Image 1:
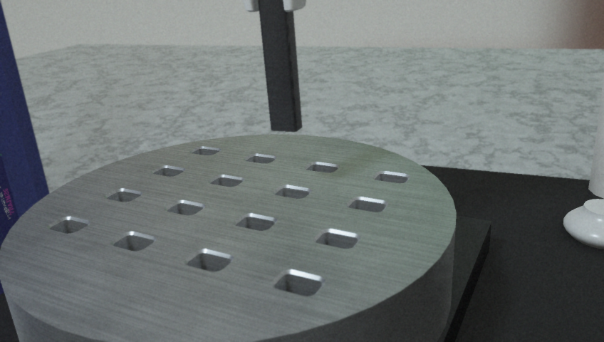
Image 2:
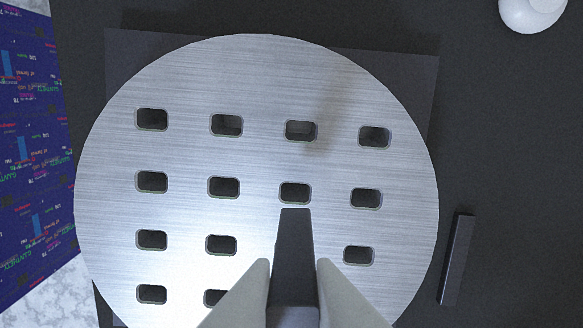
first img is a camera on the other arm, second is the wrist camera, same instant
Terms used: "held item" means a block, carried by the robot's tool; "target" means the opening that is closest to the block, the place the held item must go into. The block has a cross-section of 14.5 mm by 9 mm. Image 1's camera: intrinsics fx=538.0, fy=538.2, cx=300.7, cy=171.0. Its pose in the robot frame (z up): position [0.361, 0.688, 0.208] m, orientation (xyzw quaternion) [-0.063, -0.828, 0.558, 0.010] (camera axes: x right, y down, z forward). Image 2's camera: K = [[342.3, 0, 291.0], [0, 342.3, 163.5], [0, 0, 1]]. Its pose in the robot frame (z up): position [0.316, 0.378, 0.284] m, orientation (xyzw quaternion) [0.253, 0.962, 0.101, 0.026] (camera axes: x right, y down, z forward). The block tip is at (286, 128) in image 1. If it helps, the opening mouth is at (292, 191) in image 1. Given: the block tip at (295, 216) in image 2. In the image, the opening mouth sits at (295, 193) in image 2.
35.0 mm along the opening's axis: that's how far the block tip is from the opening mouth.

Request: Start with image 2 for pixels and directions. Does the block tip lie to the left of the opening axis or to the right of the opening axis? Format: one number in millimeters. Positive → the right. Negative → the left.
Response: -0.2
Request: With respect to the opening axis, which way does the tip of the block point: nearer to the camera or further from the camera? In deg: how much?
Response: 0°
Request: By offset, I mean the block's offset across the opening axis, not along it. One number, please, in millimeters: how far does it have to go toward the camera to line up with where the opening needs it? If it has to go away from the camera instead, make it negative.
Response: +1.2 mm
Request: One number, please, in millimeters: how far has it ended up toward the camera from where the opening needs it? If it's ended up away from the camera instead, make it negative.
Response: -1.2 mm
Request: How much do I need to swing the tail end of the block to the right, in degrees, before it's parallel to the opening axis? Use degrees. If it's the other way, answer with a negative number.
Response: 1
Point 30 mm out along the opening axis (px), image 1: (288, 137)
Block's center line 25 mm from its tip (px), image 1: (282, 79)
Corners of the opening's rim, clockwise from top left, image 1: (272, 193), (283, 185), (311, 189), (301, 198)
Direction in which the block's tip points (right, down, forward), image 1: [0.07, 0.93, 0.37]
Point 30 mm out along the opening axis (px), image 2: (295, 210)
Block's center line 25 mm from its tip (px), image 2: (295, 237)
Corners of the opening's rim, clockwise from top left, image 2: (281, 182), (310, 184), (308, 203), (279, 201)
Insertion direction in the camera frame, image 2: [0.00, -0.21, 0.98]
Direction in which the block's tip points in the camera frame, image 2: [0.02, -0.21, 0.98]
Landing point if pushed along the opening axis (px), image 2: (294, 195)
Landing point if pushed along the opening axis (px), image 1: (290, 192)
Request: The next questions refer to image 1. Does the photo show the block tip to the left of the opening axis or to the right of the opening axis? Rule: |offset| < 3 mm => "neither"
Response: neither
